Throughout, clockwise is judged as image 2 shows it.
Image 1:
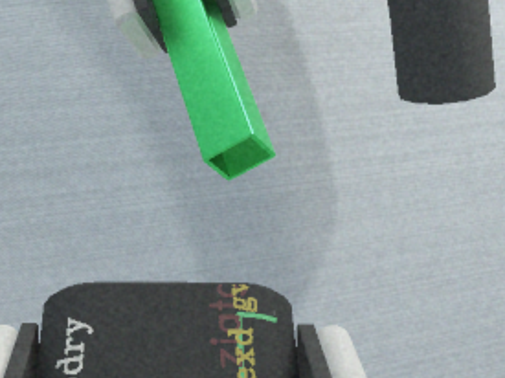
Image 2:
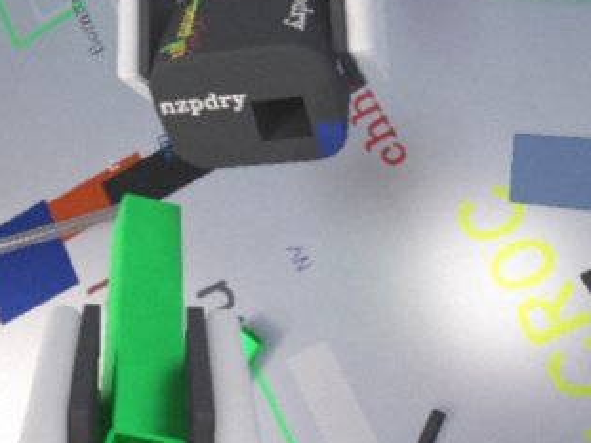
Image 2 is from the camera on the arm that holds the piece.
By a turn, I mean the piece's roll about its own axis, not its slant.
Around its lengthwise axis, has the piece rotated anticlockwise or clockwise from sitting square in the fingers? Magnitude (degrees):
clockwise, 13°
